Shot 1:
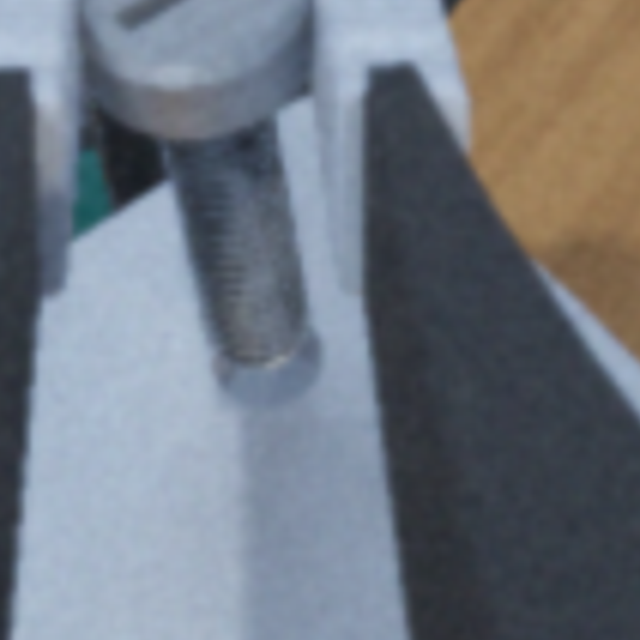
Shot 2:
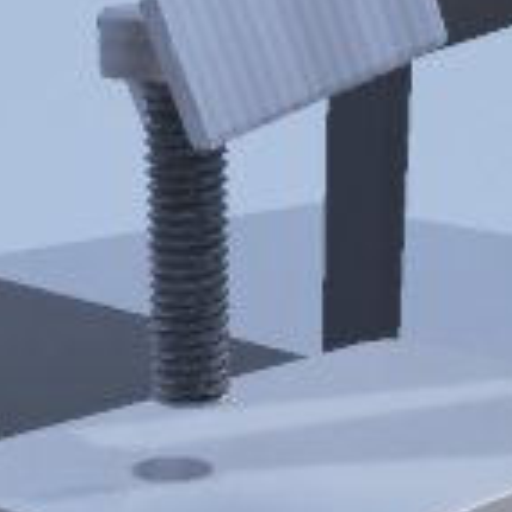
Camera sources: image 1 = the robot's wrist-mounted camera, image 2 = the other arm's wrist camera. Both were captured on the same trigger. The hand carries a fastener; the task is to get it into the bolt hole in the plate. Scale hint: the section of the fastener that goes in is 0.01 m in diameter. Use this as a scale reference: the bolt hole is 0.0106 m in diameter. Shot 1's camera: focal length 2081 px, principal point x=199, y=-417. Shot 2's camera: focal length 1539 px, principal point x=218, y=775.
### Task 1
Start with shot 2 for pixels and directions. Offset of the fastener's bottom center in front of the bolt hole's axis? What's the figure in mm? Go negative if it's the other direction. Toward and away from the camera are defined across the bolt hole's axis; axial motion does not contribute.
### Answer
-0.5
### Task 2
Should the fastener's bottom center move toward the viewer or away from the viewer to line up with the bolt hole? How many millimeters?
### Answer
0.5 mm toward
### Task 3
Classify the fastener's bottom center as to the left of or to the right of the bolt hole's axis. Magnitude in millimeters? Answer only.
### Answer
2.7 mm right
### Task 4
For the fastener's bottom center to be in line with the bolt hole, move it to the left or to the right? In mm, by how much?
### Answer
2.7 mm left
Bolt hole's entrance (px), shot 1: x=267, y=357
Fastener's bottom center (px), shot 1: x=257, y=325
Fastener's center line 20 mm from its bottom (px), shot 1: x=229, y=181
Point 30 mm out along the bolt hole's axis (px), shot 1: x=225, y=146
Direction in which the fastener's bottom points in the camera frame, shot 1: [0.14, 0.81, 0.57]
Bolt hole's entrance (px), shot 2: x=171, y=469
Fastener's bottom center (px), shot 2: x=191, y=398
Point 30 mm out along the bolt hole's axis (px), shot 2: x=164, y=221
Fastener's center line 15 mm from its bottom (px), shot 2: x=188, y=274
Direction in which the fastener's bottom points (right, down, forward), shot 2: [0.01, 0.87, 0.49]
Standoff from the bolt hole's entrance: 8.8 mm
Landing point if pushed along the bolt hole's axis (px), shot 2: x=192, y=467
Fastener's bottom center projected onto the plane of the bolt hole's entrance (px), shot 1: x=269, y=383
